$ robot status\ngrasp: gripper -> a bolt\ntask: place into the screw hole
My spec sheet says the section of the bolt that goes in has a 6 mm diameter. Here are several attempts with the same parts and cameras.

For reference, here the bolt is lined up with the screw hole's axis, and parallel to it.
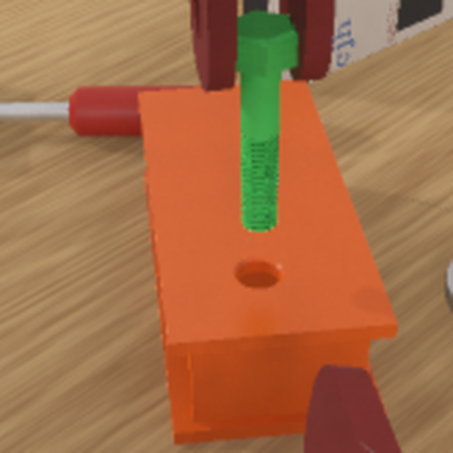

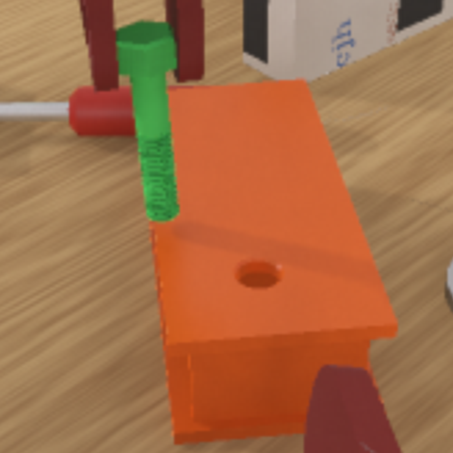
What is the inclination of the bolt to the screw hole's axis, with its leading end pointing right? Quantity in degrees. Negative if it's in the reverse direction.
3
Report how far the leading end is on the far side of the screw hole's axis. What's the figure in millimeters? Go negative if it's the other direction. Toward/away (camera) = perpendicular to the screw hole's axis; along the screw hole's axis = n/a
13.7
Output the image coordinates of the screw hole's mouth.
(258,272)

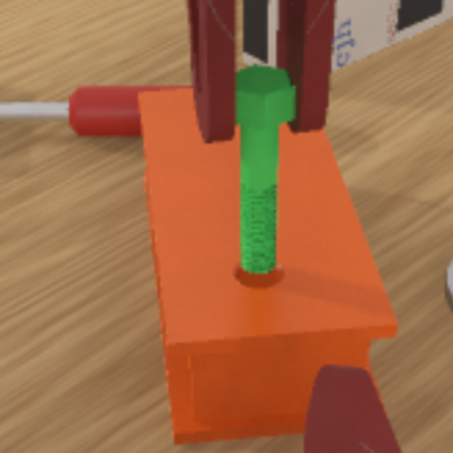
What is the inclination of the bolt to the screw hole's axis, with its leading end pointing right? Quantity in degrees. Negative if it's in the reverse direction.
0
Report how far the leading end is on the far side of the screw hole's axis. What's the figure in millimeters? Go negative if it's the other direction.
0.1
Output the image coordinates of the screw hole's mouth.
(258,272)

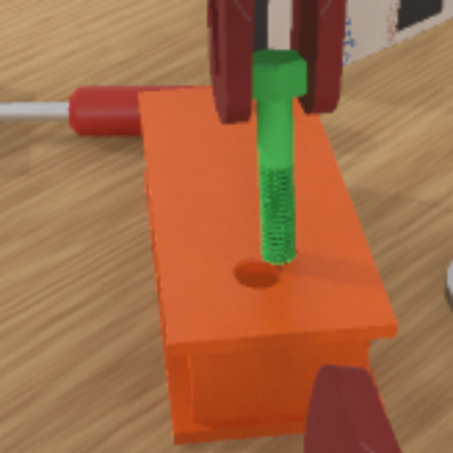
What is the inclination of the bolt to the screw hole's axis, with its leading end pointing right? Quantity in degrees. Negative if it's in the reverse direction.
3
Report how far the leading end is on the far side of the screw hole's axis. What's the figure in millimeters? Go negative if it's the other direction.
3.4
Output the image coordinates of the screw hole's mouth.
(258,272)

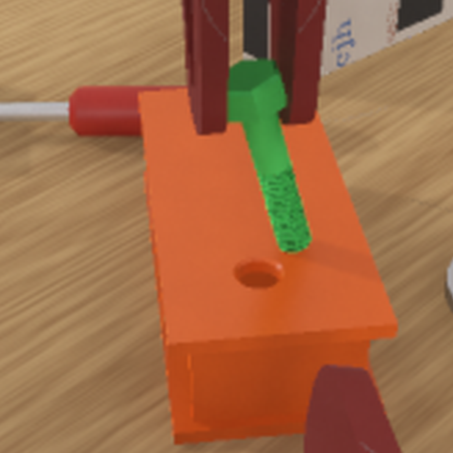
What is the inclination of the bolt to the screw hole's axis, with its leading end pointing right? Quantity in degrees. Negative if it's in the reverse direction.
14
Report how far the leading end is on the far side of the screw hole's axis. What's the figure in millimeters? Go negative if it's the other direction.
7.4
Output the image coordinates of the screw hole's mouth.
(258,272)

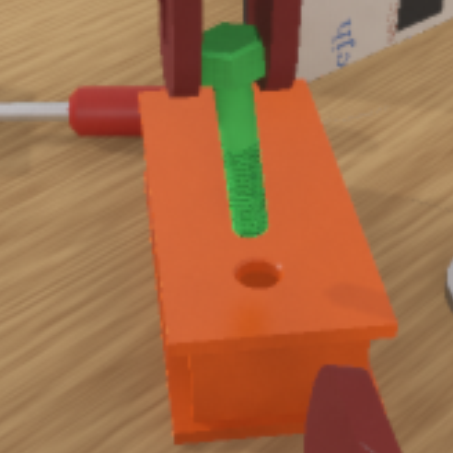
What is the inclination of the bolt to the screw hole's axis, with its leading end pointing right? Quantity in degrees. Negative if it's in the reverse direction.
6
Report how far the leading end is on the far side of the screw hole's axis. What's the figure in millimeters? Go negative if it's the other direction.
0.3
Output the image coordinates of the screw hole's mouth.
(258,272)
